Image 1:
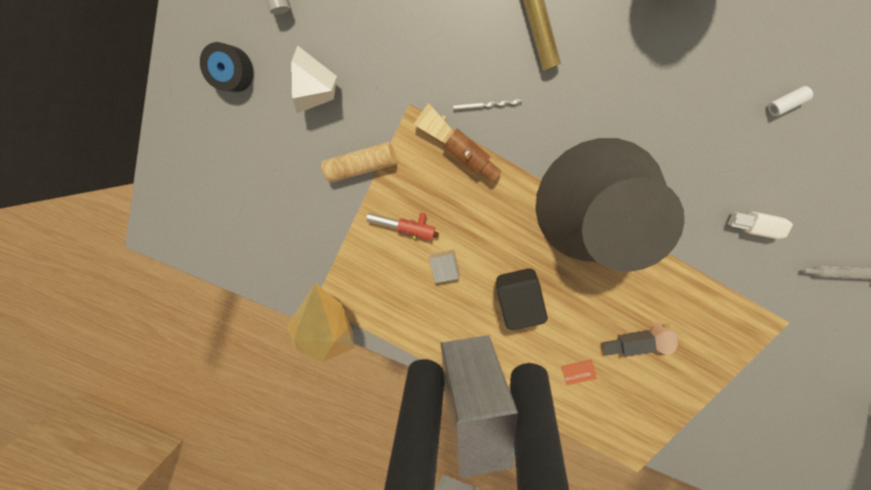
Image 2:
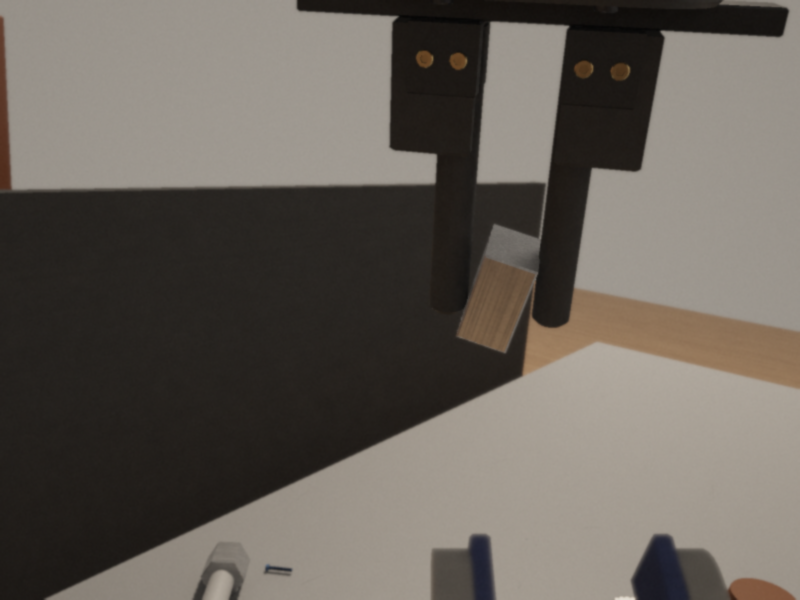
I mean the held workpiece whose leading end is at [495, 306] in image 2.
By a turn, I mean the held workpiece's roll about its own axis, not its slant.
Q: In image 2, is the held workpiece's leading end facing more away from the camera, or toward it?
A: toward

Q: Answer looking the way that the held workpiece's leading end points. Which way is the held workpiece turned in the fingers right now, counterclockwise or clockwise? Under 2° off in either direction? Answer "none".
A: counterclockwise
